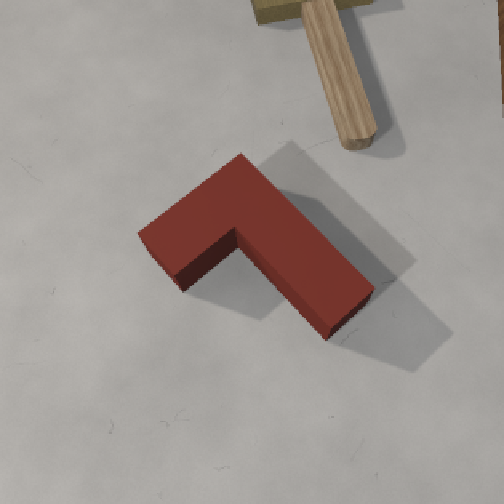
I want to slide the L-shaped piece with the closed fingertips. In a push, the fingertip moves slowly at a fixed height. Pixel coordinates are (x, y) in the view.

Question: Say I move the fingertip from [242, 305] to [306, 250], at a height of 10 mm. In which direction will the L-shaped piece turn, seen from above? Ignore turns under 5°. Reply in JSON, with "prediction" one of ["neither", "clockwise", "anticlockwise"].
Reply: {"prediction": "anticlockwise"}
